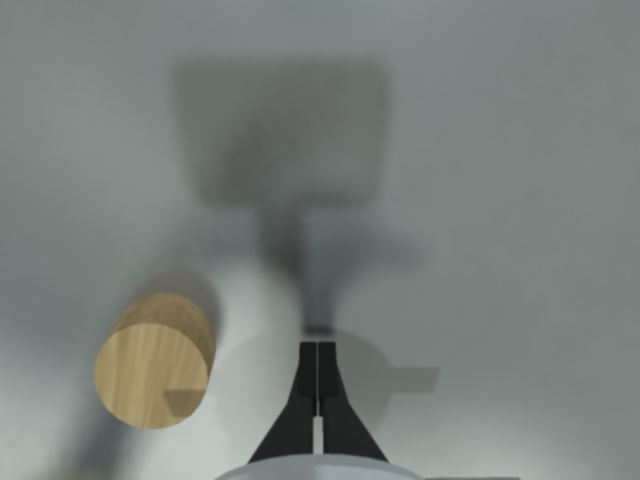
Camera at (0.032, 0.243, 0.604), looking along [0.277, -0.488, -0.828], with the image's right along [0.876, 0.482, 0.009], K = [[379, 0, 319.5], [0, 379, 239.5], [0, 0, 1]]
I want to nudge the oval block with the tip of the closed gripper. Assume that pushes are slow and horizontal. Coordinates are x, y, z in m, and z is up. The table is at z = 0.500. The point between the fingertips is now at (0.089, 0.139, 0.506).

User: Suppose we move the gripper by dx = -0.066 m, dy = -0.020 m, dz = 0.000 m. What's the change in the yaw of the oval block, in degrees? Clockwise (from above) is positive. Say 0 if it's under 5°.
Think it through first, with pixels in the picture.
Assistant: The push goes from (317, 352) to (132, 326).
In the picture, it goes mostly left.
The center of mass is at (157, 366).
The push's line passes above the center of mass.
Pushing left, above the center of mass, turns it counterclockwise.
Answer: -45
